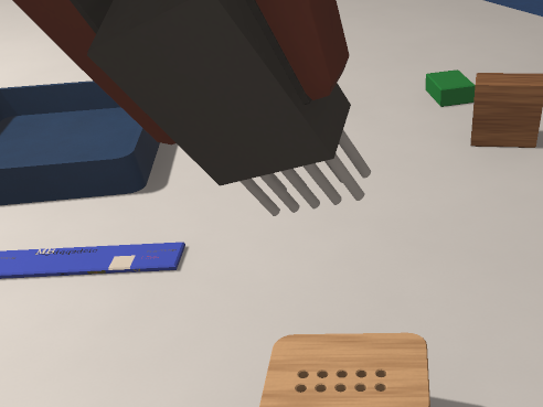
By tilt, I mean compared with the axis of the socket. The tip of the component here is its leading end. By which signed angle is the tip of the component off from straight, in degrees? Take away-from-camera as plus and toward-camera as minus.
+14°

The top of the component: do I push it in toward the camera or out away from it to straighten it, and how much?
Out away from the camera, 14 degrees

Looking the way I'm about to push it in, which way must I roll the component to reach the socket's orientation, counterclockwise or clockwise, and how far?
Counterclockwise, 19°.

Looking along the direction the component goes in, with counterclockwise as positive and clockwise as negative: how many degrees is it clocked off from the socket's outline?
-19°

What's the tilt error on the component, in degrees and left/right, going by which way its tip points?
28° right

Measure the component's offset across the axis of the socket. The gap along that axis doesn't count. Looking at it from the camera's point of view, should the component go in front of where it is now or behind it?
front

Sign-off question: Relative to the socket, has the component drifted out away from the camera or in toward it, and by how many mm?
Out away from the camera, 1.7 mm

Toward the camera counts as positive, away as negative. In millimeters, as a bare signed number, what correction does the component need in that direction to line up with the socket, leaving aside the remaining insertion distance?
1.7
